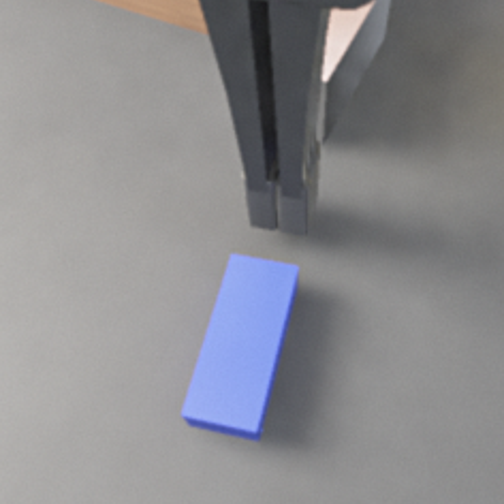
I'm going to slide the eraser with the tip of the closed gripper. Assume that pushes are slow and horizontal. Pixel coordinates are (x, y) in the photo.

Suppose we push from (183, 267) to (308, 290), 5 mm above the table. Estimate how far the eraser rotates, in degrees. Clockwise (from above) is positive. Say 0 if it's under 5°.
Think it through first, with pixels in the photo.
In the photo, it goes mostly right.
The center of mass is at (245, 344).
The push's line passes above the center of mass.
Pushing right, above the center of mass, turns it clockwise.
Answer: 54
